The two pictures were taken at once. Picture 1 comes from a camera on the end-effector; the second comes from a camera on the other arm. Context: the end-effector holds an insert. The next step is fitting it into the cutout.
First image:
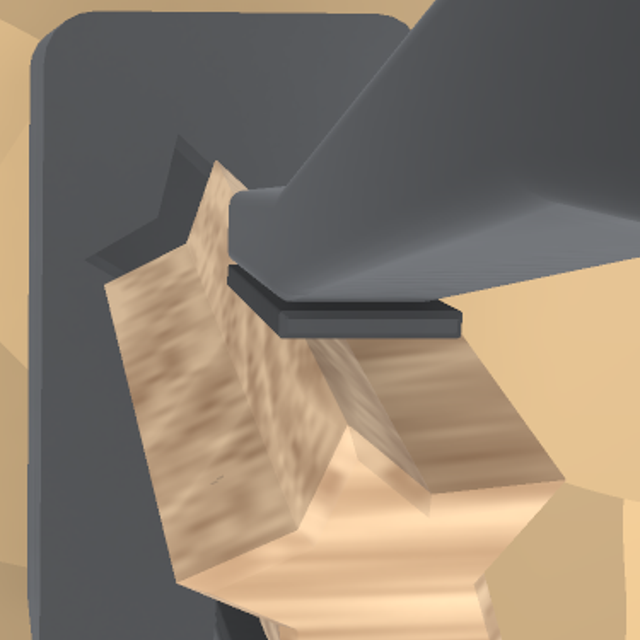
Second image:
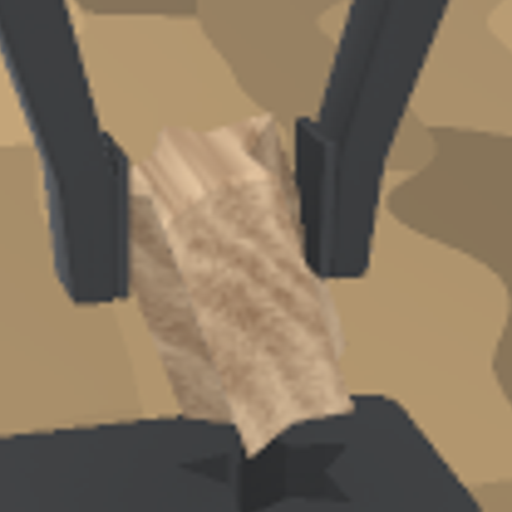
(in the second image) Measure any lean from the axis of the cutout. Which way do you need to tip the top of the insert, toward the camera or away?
away
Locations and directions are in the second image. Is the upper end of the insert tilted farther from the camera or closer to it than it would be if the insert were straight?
closer
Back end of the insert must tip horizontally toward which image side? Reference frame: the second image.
Right
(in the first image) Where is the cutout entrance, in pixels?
[214, 259]
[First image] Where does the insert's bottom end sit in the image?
[241, 277]
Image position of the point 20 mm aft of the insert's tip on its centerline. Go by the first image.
[288, 382]
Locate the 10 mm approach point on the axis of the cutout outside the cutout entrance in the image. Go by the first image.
[232, 272]
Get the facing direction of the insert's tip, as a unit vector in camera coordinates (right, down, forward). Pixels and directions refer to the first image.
[-0.07, -0.54, 0.84]
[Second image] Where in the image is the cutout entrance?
[272, 470]
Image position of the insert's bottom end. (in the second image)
[277, 400]
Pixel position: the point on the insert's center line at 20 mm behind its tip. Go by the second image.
[242, 302]
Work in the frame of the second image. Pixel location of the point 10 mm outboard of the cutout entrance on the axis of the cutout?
[275, 417]
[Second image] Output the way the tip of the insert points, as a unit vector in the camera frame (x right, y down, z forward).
[0.26, 0.74, 0.61]
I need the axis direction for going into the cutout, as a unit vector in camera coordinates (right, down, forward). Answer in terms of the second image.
[-0.06, 0.85, 0.52]
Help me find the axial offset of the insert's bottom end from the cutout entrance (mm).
13.3
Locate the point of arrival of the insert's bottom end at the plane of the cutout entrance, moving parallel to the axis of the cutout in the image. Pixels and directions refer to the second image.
[272, 470]
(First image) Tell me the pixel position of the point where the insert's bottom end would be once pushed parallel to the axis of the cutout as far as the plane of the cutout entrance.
[216, 259]
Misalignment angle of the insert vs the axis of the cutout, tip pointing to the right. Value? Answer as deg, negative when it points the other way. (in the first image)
-1
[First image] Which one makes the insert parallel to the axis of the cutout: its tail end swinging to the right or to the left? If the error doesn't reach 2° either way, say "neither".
neither
